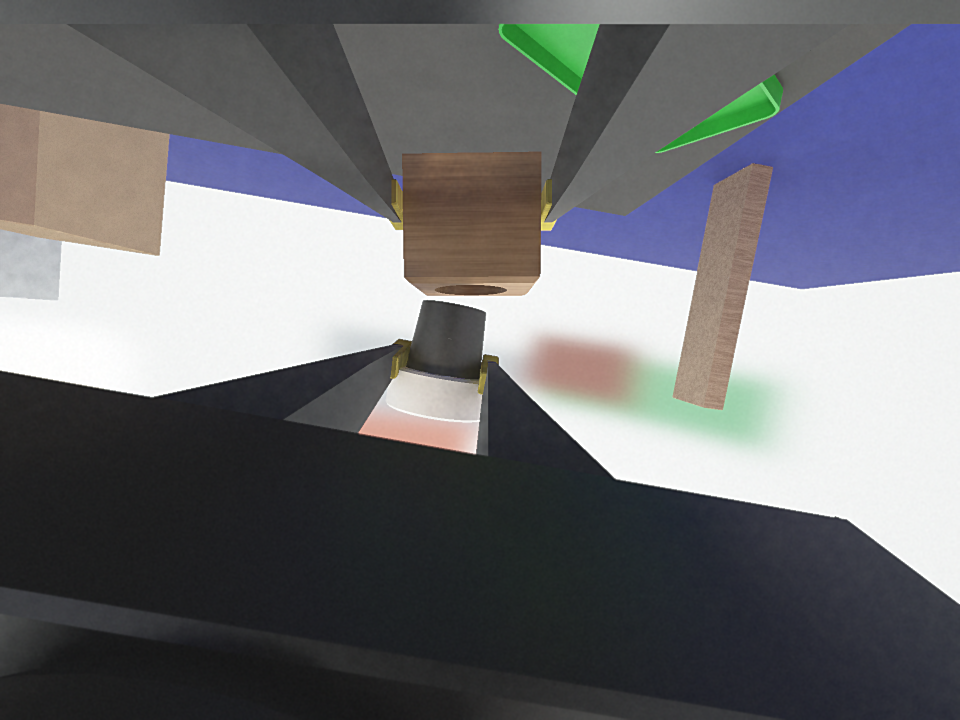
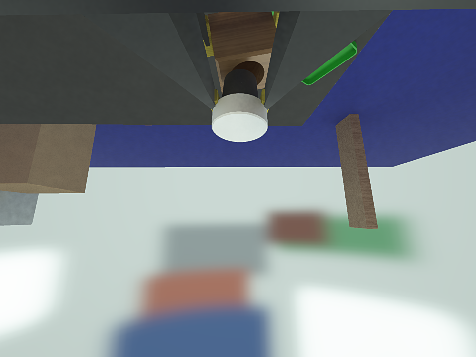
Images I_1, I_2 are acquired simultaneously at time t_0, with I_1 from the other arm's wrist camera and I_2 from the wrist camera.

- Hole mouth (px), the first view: (470, 290)
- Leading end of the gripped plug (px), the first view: (454, 307)
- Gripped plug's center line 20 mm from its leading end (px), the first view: (446, 351)
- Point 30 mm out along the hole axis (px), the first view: (471, 356)
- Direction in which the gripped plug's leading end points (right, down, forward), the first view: [0.18, -0.98, -0.02]
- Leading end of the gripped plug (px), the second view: (240, 82)
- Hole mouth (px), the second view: (246, 76)
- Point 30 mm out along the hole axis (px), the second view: (252, 105)
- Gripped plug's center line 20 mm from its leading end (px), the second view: (240, 102)
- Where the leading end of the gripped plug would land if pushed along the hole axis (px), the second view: (238, 75)
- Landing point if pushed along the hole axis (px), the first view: (454, 289)

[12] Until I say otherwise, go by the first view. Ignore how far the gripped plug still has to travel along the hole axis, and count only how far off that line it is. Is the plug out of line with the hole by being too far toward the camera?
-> Yes

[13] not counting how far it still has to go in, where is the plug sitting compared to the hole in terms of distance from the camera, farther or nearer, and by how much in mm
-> nearer, 2.2 mm

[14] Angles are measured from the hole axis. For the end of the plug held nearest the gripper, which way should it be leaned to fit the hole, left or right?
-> right

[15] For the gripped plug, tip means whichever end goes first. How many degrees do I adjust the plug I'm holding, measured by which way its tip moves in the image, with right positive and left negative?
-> -10°

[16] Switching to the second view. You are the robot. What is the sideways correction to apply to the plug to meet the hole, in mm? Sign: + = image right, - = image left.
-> +6.7 mm

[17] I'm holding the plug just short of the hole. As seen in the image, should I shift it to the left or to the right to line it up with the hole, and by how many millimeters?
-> To the right, 6.7 mm
